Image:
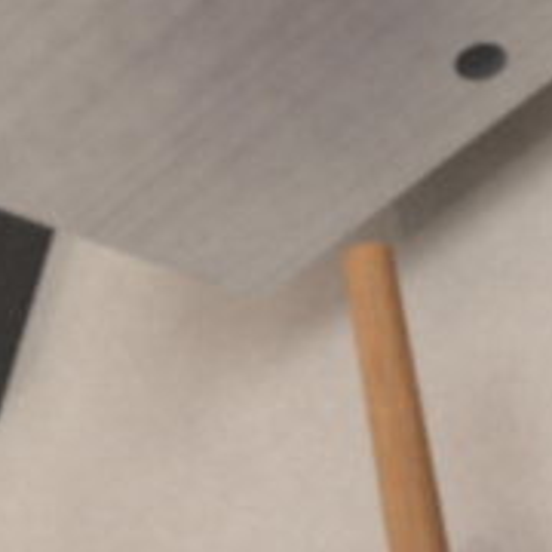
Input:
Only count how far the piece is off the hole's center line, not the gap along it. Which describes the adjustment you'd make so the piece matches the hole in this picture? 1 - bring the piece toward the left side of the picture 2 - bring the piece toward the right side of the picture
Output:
2
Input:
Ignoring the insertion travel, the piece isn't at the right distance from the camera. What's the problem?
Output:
It's too close to the camera.
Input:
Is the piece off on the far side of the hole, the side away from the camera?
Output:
No
